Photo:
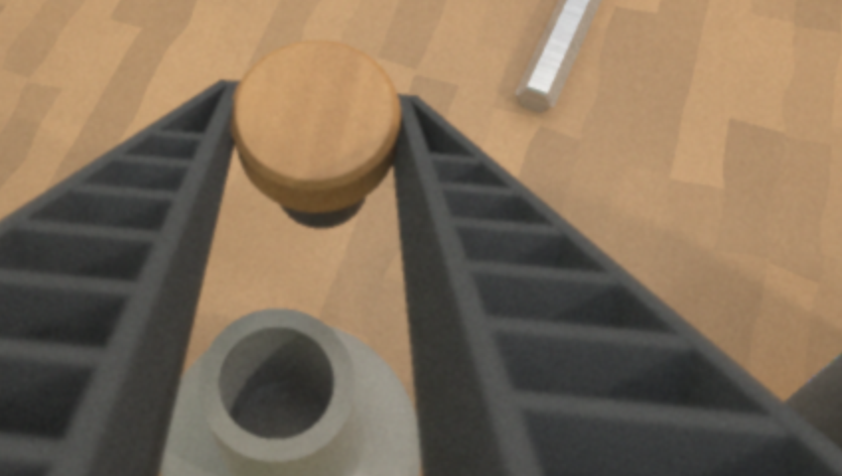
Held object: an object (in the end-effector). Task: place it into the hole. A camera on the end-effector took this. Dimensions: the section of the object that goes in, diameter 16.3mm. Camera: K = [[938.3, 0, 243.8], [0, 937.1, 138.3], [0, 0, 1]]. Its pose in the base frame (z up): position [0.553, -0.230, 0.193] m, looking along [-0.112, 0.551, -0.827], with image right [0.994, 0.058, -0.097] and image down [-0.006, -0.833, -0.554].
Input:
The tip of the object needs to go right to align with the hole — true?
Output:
No

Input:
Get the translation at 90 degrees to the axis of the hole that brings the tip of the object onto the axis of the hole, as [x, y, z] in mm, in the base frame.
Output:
[-6.5, -29.1, 0.0]

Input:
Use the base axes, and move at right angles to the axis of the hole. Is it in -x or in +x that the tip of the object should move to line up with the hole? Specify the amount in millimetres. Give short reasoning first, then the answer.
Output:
Move right ≈ -10.2 mm, along [0.99, 0.13, 0.00]
Move away from the camera ≈ -28.0 mm, along [-0.13, 0.99, 0.00]
x: -10.2 × 0.99 + -28.0 × -0.13 = -6.5 mm
Answer: -x, 6.5 mm

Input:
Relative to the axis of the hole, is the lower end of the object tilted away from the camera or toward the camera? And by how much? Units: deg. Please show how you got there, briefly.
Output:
If it were straight, the object would be seen about 31° from end-on
It's seen about 24° from end-on
Its back end leans 31 - 24 = 7° toward the camera, so its lower end points away from the camera
Answer: Away, 7°

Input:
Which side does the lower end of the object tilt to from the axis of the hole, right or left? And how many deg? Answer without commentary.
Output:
Right, 1°

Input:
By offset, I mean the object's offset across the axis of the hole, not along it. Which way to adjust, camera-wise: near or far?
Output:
Near.

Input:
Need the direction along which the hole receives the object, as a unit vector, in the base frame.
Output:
[0.00, 0.00, -1.00]

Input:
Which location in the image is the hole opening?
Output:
[276, 381]

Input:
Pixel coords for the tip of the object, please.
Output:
[321, 185]

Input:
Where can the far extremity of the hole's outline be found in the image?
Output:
[271, 327]

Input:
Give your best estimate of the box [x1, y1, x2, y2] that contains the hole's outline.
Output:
[219, 327, 334, 439]

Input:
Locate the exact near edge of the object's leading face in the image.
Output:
[327, 228]

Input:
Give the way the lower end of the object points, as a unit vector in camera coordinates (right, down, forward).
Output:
[0.11, 0.45, 0.89]

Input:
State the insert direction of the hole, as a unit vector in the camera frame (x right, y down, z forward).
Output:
[0.10, 0.55, 0.83]

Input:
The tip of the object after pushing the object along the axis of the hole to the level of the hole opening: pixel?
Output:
[322, 209]

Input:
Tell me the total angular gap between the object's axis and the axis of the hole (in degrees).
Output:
7°
